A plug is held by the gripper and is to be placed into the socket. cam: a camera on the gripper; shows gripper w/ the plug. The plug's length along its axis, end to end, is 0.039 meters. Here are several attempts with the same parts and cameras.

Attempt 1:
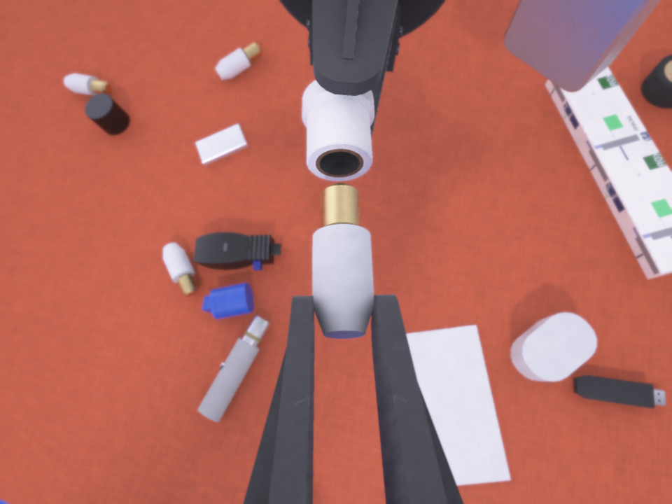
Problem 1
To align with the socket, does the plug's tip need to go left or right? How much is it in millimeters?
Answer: 0.0 mm
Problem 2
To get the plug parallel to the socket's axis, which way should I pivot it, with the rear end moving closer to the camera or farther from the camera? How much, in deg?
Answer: 0°
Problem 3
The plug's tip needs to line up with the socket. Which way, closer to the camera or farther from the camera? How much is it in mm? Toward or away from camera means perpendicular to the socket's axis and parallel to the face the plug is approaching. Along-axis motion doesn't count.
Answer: 0.0 mm
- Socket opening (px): (339, 163)
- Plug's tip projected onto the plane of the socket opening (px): (339, 163)
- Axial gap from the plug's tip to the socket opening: 8.7 mm

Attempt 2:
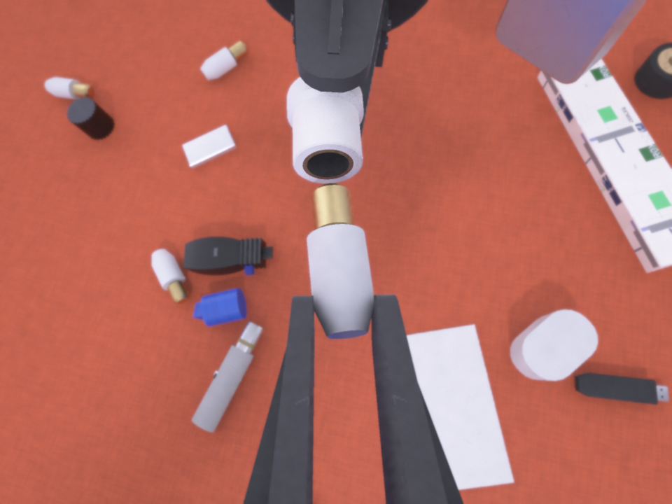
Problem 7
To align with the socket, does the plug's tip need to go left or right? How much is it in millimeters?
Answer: Left, 0.2 mm
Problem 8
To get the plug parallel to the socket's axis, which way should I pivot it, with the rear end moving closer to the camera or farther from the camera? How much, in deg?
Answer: 0°
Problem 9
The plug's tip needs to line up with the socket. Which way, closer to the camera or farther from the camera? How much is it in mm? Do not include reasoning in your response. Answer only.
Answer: Closer, 4.8 mm
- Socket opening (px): (328, 165)
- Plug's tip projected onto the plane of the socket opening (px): (329, 175)
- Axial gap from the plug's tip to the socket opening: 4.9 mm

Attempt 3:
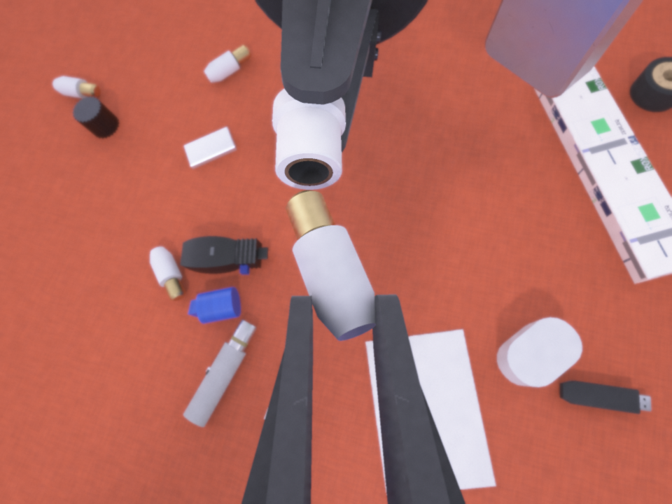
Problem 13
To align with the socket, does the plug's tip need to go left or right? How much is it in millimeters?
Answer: Right, 1.6 mm
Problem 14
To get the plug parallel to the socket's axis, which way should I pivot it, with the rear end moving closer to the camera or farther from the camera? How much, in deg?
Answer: Farther, 3°
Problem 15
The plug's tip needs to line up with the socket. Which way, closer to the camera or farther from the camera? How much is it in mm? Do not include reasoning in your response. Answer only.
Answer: Closer, 0.9 mm
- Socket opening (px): (308, 172)
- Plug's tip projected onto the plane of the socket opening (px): (303, 174)
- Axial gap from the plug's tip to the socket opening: 7.9 mm

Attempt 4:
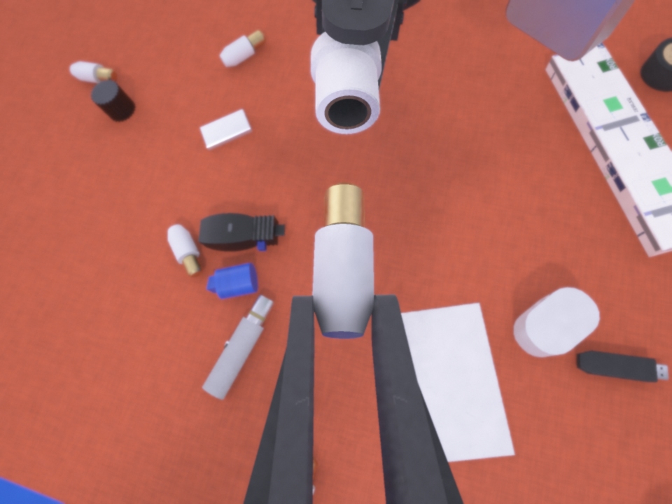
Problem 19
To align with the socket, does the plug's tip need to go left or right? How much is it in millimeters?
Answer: Right, 1.7 mm
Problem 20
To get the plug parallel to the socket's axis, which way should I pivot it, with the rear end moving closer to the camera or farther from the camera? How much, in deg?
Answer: Closer, 2°
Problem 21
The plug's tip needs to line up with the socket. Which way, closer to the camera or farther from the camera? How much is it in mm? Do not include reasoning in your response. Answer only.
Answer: Closer, 3.2 mm
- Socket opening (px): (347, 113)
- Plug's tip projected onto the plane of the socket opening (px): (342, 121)
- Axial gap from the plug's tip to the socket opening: 23.7 mm

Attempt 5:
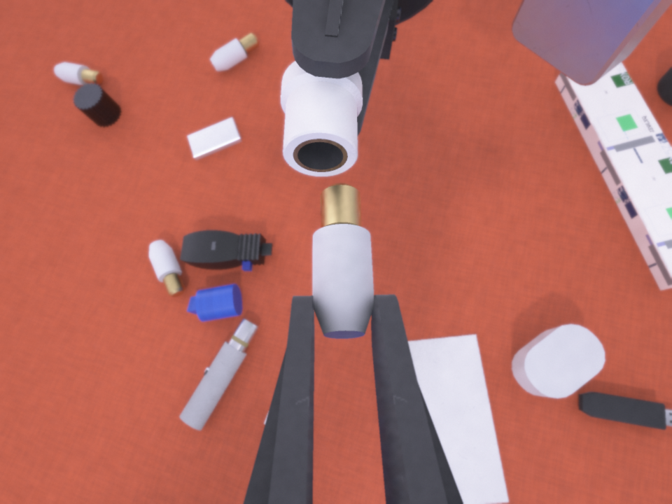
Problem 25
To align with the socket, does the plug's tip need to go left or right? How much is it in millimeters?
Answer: Left, 5.3 mm
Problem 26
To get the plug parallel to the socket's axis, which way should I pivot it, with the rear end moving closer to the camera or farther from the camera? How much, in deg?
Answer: 0°
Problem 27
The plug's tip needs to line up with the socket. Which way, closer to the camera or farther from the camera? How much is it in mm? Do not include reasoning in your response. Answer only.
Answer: Closer, 12.0 mm
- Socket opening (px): (320, 156)
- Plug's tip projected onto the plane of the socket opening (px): (340, 183)
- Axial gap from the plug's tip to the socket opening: 2.3 mm

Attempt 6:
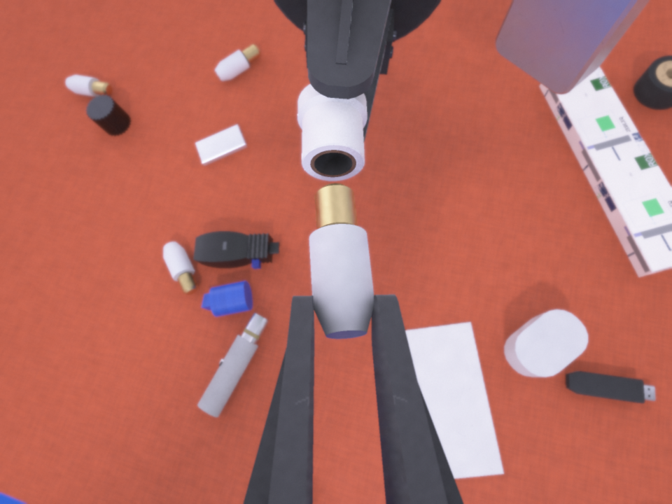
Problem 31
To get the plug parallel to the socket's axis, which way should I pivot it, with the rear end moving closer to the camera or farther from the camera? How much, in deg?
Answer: 0°
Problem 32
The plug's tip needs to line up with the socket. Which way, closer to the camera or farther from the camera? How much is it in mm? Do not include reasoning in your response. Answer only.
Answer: Farther, 4.0 mm
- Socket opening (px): (333, 164)
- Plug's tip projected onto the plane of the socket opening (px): (333, 155)
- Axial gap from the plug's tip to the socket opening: 11.5 mm

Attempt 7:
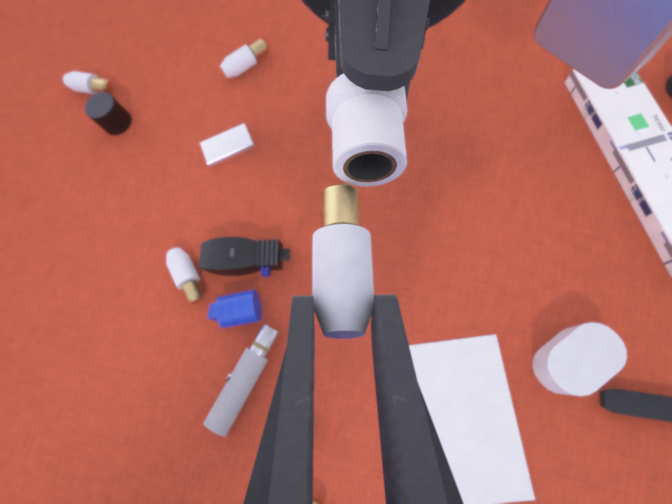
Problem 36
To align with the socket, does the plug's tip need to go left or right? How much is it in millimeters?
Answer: Right, 8.0 mm
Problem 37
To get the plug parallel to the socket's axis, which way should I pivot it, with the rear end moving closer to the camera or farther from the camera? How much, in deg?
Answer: 0°
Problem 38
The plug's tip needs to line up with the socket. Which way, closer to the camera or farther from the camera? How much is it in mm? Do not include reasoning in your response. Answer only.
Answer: Closer, 9.1 mm
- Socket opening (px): (369, 167)
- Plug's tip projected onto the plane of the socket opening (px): (340, 188)
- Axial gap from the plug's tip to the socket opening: 0.7 mm

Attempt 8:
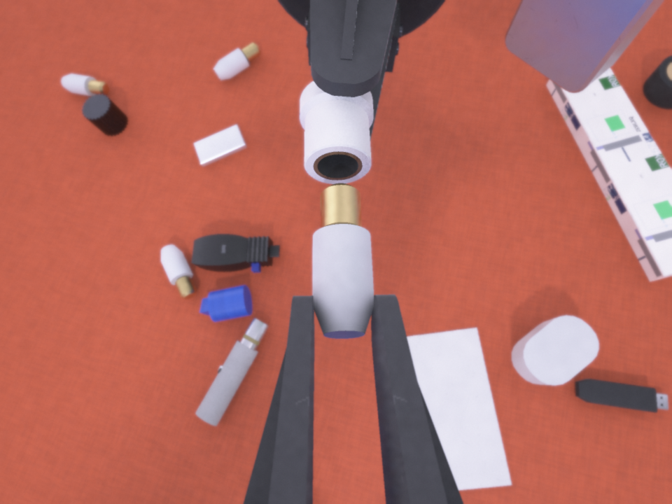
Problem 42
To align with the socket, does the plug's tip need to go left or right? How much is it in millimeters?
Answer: Left, 0.5 mm
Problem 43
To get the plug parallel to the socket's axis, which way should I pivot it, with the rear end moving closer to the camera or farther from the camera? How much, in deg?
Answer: 0°
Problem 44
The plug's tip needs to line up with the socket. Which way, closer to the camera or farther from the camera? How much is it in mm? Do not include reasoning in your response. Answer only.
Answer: Closer, 1.7 mm
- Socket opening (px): (337, 166)
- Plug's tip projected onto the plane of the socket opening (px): (339, 170)
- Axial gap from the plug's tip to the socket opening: 6.6 mm
